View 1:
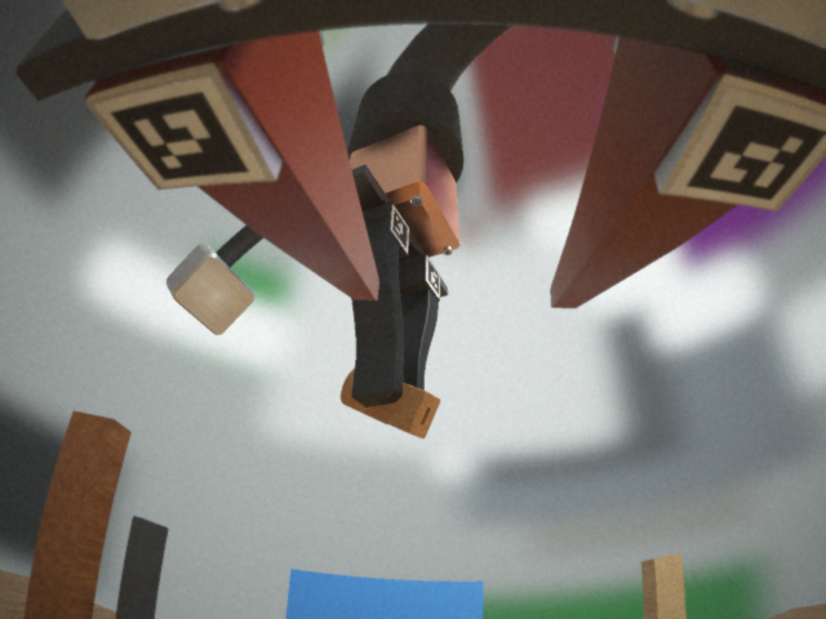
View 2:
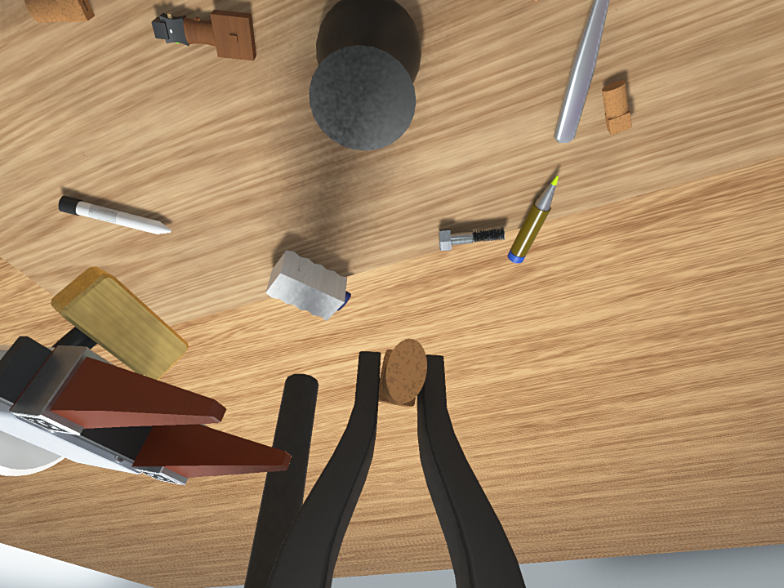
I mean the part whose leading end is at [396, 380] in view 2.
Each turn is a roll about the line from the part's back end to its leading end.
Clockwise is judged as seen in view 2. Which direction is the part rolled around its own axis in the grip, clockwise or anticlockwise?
clockwise
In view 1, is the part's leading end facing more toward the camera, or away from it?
toward
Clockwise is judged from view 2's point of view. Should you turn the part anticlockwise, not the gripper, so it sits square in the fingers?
yes
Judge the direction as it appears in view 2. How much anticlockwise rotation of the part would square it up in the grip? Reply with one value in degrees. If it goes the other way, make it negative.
8
